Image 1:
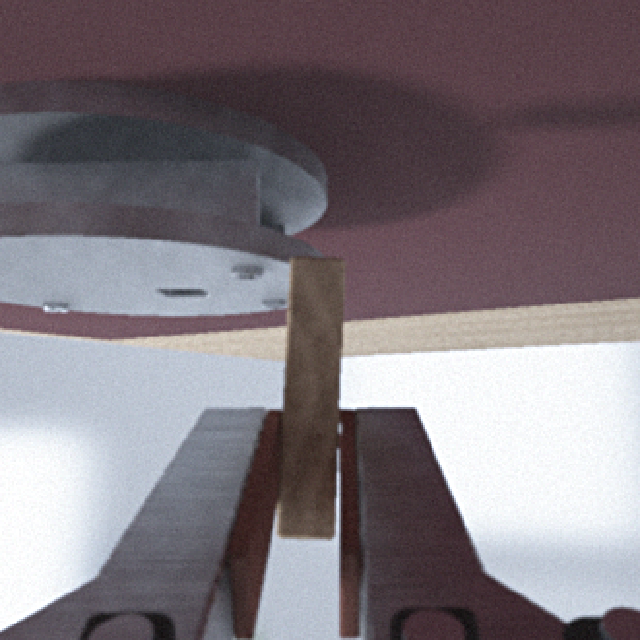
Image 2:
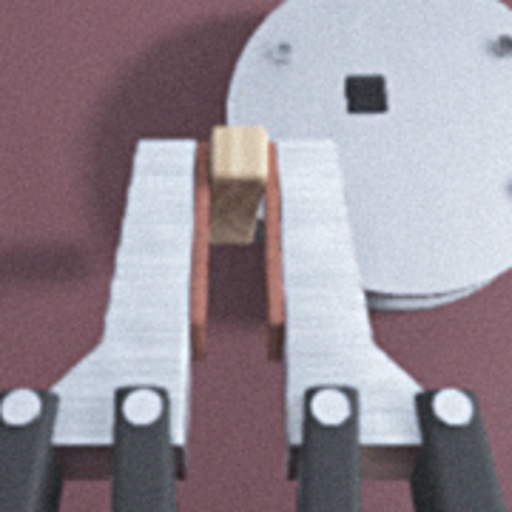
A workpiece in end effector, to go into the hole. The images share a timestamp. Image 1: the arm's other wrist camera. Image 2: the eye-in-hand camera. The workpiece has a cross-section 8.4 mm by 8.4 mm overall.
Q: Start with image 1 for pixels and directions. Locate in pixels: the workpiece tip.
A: (319, 261)
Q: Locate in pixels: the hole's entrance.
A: (183, 293)
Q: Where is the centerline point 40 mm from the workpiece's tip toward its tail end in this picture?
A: (307, 527)
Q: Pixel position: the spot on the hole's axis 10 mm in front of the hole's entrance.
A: (181, 342)
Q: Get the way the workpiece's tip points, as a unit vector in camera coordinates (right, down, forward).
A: [0.04, -0.99, 0.12]
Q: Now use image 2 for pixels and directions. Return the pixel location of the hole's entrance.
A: (365, 93)
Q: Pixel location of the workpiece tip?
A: (230, 223)
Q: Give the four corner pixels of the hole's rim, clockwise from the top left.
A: (343, 75), (384, 74), (388, 112), (346, 113)
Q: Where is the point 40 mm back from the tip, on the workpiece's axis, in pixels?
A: (239, 152)
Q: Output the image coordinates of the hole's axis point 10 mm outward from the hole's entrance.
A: (372, 74)
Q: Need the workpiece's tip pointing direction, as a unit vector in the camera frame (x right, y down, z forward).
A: [-0.04, 0.41, 0.91]
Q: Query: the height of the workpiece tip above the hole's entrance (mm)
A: 0 mm
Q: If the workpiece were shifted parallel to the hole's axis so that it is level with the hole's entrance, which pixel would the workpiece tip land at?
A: (230, 223)
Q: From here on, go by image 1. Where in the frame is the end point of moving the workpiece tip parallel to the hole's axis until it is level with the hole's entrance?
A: (319, 259)
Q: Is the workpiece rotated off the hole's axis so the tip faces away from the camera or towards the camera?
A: towards
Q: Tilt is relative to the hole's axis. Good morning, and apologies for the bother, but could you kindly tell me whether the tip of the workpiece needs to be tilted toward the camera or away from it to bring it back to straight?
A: Away
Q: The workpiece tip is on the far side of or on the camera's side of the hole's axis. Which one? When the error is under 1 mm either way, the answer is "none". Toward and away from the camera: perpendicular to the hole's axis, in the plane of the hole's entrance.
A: camera's side
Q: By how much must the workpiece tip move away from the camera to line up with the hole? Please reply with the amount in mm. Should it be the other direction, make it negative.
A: 32
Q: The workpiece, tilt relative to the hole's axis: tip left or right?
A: right
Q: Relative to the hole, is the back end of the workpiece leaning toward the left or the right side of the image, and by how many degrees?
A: Toward the left side, 2 degrees
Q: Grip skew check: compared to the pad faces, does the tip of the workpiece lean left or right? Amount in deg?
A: right, 3°
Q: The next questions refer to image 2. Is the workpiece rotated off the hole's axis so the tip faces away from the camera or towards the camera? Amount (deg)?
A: towards, 2°
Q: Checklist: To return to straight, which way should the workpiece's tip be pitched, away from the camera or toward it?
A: The tip should be pitched 2° away from the camera.
